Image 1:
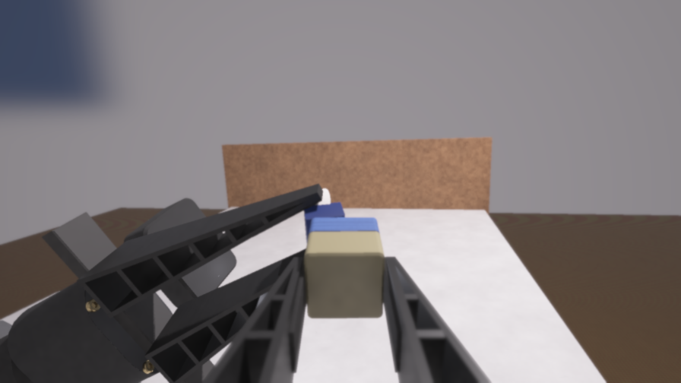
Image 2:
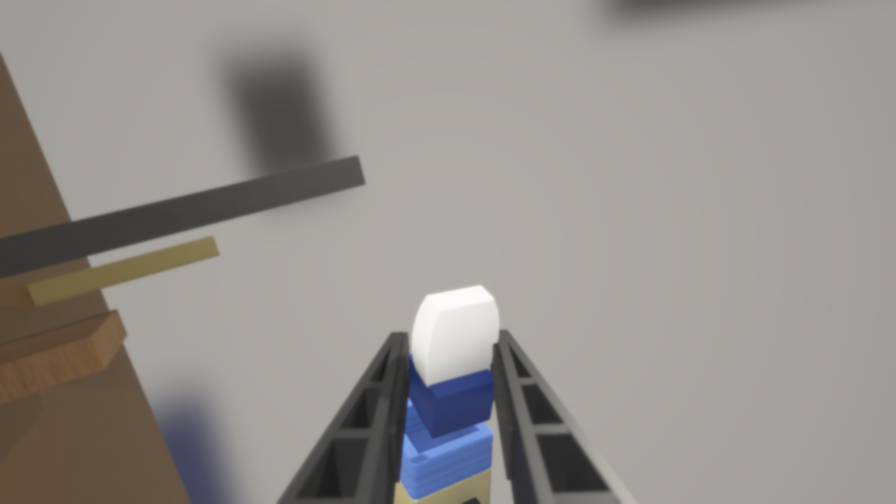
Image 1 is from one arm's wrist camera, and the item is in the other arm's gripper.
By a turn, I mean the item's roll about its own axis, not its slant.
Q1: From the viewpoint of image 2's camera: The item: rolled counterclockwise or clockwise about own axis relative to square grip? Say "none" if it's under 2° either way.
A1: counterclockwise
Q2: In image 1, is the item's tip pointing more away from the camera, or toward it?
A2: toward
